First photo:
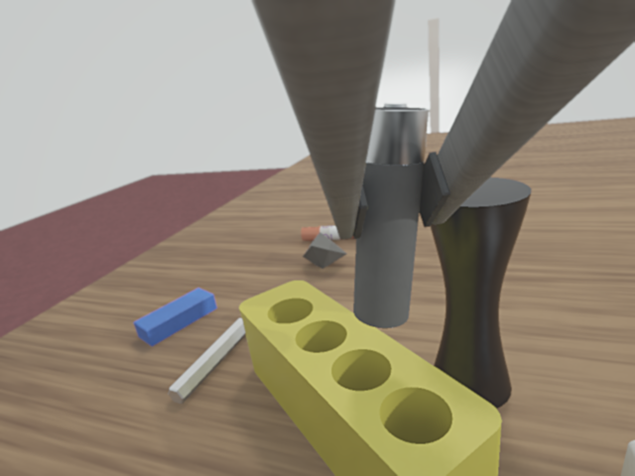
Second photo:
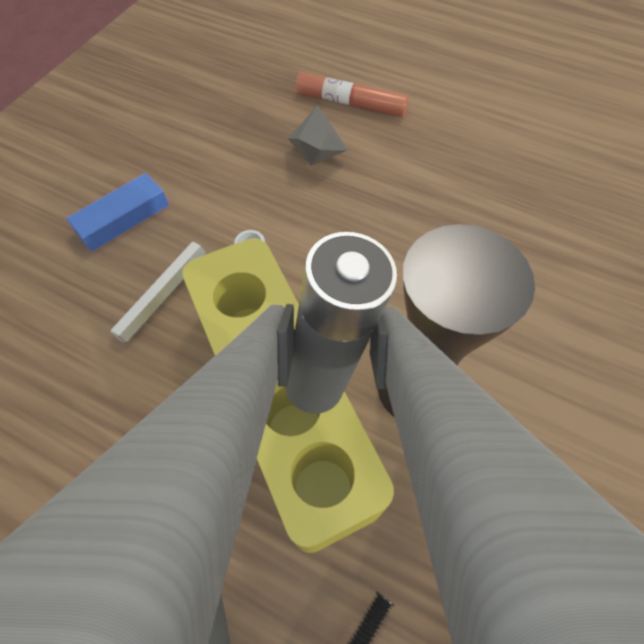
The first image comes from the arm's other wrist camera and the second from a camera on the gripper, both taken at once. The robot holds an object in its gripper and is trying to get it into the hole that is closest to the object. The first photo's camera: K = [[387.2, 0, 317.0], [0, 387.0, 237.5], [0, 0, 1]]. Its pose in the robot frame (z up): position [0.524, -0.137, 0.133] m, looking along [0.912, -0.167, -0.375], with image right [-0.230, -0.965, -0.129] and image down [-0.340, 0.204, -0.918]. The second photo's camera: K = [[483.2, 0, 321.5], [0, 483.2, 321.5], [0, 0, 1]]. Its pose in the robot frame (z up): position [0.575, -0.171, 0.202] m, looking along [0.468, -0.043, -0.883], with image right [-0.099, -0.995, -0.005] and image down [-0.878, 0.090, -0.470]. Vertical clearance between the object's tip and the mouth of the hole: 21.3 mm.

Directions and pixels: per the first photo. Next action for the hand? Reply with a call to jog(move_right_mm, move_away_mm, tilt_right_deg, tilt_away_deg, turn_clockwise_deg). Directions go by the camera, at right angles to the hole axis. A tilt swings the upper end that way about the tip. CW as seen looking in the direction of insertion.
jog(-8.4, -1.4, -7, -2, 0)
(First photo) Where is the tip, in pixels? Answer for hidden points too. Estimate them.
(380, 313)
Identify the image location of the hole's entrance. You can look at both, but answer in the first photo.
(361, 368)
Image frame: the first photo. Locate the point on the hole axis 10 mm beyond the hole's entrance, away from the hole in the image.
(358, 345)
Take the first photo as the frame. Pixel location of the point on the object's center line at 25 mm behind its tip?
(385, 243)
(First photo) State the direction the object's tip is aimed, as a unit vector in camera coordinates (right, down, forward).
[0.00, 0.93, 0.36]
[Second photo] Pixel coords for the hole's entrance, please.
(291, 406)
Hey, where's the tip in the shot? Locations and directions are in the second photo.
(314, 385)
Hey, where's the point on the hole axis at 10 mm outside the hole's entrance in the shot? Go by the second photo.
(289, 397)
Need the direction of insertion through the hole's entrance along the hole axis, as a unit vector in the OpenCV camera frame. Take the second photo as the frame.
[0.00, 0.47, 0.88]
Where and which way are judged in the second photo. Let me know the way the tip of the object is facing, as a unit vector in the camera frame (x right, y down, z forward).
[-0.13, 0.47, 0.87]
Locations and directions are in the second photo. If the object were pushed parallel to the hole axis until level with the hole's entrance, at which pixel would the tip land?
(315, 407)
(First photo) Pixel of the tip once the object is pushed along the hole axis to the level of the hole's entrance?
(384, 364)
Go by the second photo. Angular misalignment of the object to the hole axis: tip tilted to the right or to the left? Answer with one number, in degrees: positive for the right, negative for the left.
-8
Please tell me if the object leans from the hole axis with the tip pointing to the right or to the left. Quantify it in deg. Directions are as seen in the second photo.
8° left
